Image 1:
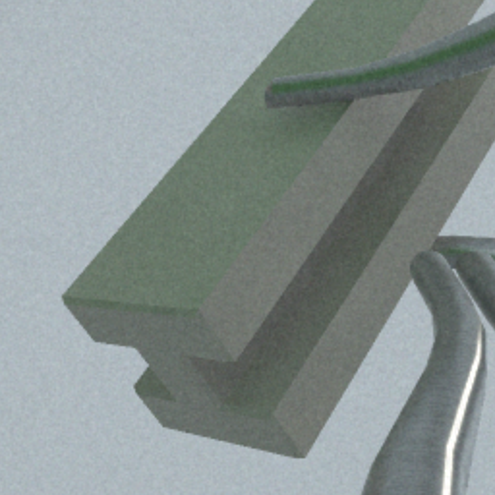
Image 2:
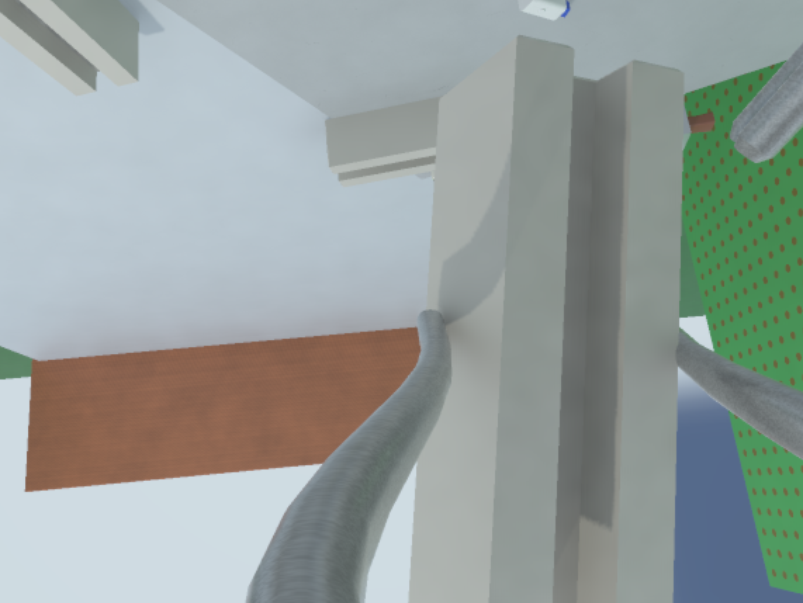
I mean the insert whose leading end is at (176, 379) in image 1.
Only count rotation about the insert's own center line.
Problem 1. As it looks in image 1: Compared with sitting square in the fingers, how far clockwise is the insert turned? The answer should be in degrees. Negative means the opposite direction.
-17
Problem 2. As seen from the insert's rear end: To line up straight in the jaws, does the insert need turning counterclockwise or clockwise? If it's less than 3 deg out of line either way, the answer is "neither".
Counterclockwise
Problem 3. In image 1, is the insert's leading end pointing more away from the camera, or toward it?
Toward
